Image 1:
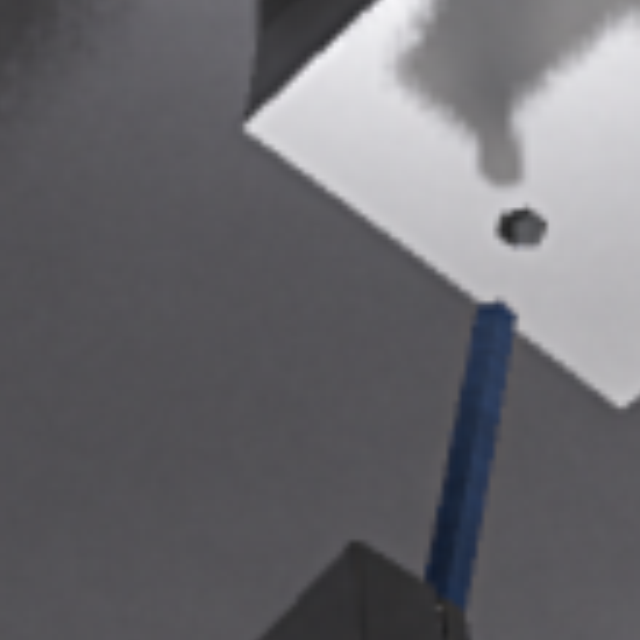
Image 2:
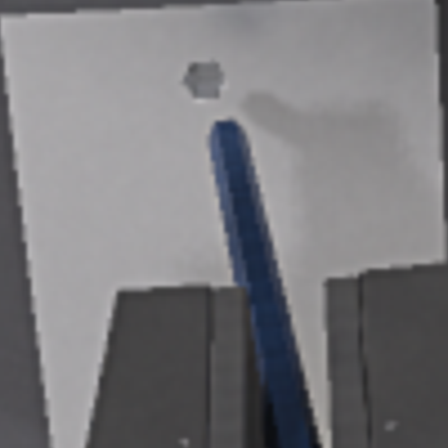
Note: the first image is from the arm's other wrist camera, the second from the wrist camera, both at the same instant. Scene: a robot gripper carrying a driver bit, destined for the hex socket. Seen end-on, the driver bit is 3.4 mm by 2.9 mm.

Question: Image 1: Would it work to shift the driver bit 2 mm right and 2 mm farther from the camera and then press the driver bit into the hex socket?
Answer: No. Tilt the driver bit's back end 5° right and 5° farther from the camera, pivoting on its tip. Then make that move, and guide it straight in.
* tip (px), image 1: (495,316)
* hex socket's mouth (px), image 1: (521,229)
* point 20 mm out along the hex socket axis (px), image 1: (520,402)
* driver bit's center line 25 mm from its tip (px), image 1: (454,539)
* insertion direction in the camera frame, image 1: [0.14, -0.75, 0.64]
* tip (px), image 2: (226,134)
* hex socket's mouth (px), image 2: (205,80)
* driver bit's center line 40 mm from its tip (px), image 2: (277,373)
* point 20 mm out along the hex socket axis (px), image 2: (193,173)
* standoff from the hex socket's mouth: 13 mm
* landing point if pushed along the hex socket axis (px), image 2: (231,78)
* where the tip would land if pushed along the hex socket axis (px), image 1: (497,211)

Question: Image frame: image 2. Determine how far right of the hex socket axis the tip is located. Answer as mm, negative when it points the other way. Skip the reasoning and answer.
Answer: +2
